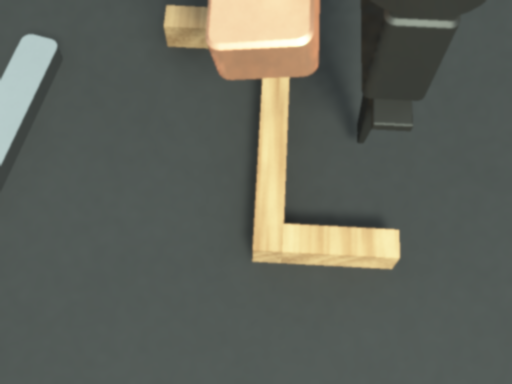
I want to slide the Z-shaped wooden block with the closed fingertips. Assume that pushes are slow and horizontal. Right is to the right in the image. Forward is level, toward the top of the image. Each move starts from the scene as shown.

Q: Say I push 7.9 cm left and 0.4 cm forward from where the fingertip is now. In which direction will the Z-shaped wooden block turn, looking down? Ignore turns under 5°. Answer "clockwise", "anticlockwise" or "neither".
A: neither

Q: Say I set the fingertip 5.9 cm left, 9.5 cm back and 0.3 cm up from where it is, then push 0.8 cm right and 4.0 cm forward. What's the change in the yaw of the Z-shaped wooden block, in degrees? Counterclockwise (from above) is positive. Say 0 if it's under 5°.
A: 0

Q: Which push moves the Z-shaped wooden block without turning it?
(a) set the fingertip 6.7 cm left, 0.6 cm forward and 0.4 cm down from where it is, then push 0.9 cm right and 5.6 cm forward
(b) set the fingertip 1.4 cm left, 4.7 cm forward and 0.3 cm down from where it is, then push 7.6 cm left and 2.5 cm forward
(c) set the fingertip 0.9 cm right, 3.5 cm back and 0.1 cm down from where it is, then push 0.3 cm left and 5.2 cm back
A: (a)

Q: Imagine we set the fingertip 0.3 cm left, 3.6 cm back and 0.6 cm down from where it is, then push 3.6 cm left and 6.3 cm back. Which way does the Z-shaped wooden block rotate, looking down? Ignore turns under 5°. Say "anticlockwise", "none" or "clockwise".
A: clockwise

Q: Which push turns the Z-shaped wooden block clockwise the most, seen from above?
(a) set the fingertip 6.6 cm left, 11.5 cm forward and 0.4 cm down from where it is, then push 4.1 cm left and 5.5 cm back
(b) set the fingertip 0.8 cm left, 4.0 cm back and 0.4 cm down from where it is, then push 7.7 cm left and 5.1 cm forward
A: (b)

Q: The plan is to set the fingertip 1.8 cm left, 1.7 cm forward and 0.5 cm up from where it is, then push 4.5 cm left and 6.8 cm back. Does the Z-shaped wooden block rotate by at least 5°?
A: Yes

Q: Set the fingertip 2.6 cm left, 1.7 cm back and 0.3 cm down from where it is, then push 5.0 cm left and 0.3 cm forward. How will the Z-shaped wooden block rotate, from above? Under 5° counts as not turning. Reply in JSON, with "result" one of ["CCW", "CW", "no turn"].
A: {"result": "CW"}

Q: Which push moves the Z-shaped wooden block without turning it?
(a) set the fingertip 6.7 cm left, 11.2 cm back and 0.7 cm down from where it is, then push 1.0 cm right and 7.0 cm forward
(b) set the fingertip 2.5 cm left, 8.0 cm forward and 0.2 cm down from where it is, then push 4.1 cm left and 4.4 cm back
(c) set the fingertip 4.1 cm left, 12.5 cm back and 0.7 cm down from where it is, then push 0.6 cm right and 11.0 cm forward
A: (a)
